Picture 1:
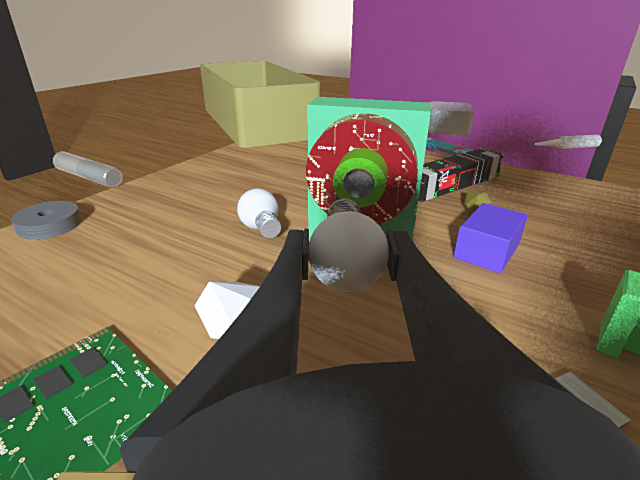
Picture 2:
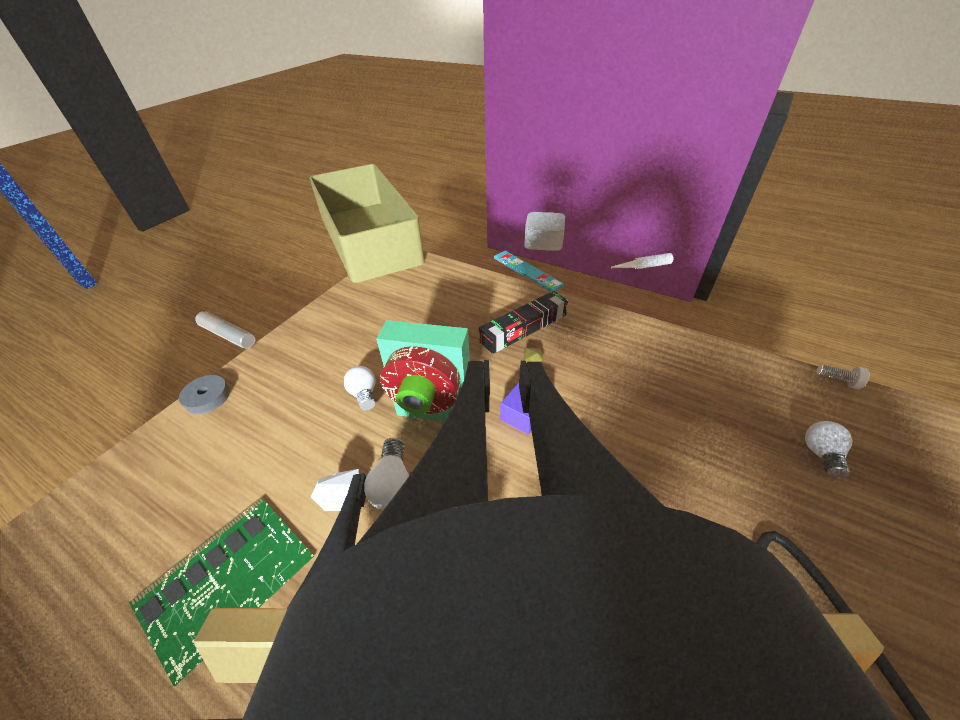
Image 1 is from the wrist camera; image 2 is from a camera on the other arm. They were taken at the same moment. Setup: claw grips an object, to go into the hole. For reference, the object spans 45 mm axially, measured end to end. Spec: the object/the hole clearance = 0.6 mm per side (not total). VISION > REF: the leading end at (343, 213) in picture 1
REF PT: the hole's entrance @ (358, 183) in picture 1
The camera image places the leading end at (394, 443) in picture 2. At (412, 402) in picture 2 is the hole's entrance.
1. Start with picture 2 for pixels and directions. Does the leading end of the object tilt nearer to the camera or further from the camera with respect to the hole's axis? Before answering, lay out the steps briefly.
If it were straight, the object would be seen about 60° from end-on
It's seen about 55° from end-on
Its rear end leans 60 - 55 = 5° nearer to the camera, so its leading end points further from the camera
Answer: further

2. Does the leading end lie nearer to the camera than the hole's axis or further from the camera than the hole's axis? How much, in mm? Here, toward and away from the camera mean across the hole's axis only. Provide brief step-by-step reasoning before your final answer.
Picture 2: leading end at (394, 443), hole at (412, 402)
Picture 1: leading end at (343, 213), hole at (358, 183)
Let g be the gap along the axis, d the offset away from picture 2's camera, and s the offset to the right in picture 2
s ≈ -1.8 mm
In picture 2 it looks 29.2 mm out along the axis: 0.81 g + 0.59 d = 29.2
In picture 1 it looks 13.5 mm out along the axis: 0.39 g + 0.92 d + 0.1 s = 13.5
Solving: g = 36.5 mm, d = -0.6 mm
Answer: nearer, 0.6 mm

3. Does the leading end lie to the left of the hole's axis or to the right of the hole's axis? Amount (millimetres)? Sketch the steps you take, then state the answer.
Leading end at (394, 443), hole at (412, 402)
Gap along the axis ≈ 36.5 mm
Pushed straight in, it lands at (410, 401)
Its miss has a component of 2.5 px to the left
Scale that way ≈ 1.41 px/mm
Offset = 2.5 / 1.41 = 1.8 mm
Answer: left, 1.8 mm

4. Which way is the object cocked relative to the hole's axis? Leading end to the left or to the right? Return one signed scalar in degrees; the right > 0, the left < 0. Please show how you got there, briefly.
Leading end at (394, 443)
30 mm back along its center line: (388, 484)
If it were straight, that would be at (378, 484)
The difference has a component of 9.4 px to the right
At about 1.66 px/mm, that's 9.4 / 1.66 = 5.7 mm
Its rear end leans asin(5.7 / 30) = 11° that way, so its leading end points to the left
Answer: -11
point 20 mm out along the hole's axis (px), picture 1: (352, 199)
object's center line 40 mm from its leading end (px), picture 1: (349, 266)
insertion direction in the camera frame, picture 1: [0.21, -0.49, 0.85]
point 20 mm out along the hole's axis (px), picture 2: (404, 424)
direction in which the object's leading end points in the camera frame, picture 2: [-0.02, -0.71, 0.71]
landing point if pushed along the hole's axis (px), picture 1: (355, 180)
